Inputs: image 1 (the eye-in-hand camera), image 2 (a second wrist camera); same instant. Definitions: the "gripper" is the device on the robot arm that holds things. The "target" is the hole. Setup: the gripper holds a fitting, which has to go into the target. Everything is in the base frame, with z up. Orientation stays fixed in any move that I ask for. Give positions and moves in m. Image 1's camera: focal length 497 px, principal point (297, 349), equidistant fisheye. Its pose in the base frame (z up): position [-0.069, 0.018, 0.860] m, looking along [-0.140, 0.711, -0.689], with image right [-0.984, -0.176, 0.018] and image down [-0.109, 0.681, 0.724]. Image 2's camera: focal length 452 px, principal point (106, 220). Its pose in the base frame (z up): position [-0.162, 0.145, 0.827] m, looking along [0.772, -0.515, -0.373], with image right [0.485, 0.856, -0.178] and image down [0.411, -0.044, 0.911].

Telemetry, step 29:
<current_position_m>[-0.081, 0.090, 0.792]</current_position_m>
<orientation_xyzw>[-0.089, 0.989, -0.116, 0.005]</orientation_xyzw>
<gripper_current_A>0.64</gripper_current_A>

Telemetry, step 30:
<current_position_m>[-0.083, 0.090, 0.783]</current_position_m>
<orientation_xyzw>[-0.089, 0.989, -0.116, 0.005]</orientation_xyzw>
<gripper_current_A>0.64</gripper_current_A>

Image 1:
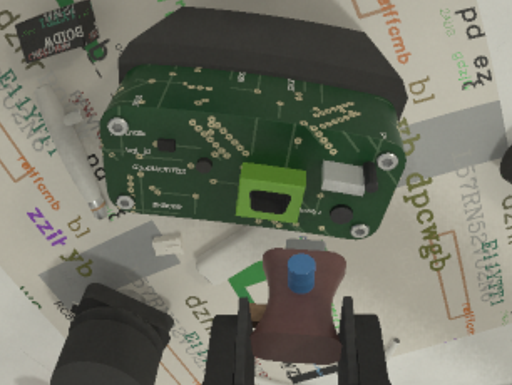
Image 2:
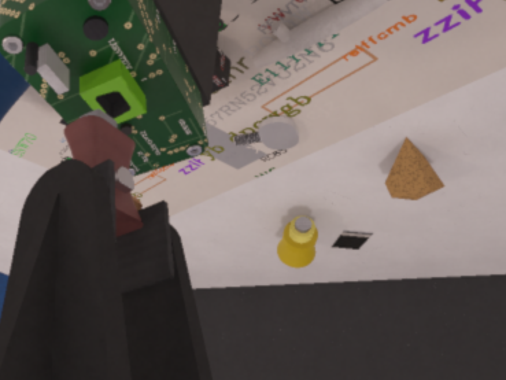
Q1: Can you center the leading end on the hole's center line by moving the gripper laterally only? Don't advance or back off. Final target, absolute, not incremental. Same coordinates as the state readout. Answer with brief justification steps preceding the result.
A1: Now at [-0.083, 0.090, 0.783]
Move by [0.010, -0.001, 0.000]
x: -0.083 + 0.010 = -0.073
y: 0.090 - 0.001 = 0.089
z: 0.783 + 0.000 = 0.783
=> [-0.073, 0.089, 0.783]
